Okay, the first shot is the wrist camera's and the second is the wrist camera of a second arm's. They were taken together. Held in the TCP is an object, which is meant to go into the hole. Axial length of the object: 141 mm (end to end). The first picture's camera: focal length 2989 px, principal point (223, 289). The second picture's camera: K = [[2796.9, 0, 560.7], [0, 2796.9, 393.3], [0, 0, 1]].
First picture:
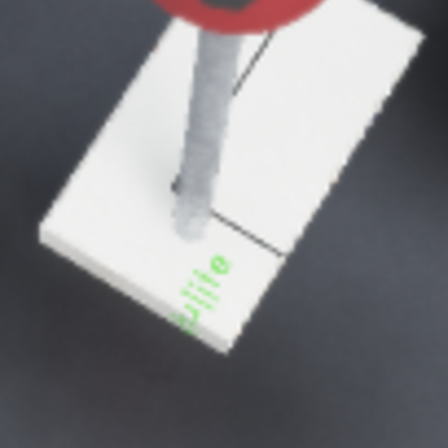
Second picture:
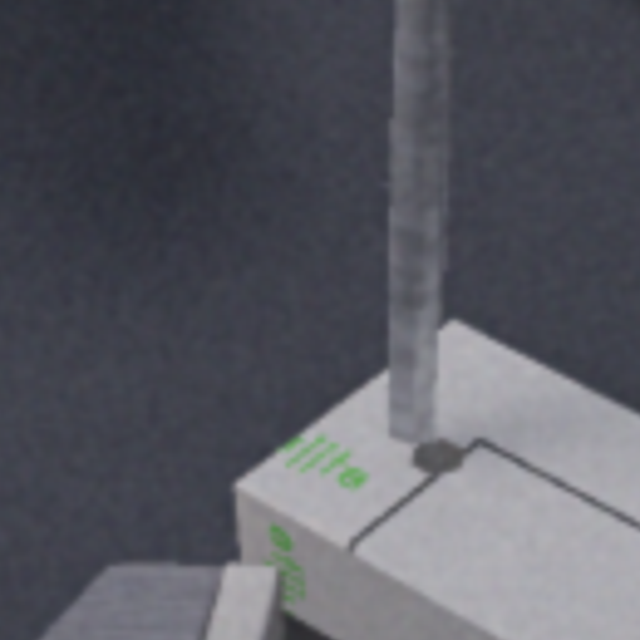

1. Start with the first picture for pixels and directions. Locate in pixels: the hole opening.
(192, 213)
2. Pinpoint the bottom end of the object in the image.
(190, 228)
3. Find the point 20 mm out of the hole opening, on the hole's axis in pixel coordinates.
(204, 167)
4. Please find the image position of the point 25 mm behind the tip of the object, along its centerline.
(202, 153)
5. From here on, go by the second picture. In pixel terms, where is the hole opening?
(438, 457)
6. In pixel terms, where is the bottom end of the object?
(410, 430)
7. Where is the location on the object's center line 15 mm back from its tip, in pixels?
(418, 218)
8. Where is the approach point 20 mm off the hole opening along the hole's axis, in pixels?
(429, 172)
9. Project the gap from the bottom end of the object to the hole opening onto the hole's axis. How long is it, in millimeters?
2 mm
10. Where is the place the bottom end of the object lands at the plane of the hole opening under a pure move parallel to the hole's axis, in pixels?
(411, 452)
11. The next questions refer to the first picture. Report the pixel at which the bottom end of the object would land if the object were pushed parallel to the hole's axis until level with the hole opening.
(189, 231)
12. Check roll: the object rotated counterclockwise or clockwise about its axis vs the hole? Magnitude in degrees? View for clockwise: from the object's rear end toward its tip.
Hard to tell from this view: somewhere between 2° counterclockwise and 31° counterclockwise. A closer look or another angle would help.
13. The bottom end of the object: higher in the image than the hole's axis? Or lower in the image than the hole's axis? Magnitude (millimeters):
2 mm lower
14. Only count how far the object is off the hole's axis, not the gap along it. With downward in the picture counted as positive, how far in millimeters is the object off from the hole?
+2 mm
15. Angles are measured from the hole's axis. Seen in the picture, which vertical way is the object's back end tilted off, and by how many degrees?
Up, 3°
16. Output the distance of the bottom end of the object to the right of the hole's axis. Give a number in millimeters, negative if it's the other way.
0
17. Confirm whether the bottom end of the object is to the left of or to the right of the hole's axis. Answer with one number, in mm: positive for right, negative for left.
0
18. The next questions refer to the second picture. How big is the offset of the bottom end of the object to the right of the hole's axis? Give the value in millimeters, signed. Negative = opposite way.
-2
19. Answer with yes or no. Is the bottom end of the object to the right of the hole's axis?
No
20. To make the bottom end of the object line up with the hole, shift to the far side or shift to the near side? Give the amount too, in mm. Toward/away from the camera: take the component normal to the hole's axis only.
1 mm to the near side
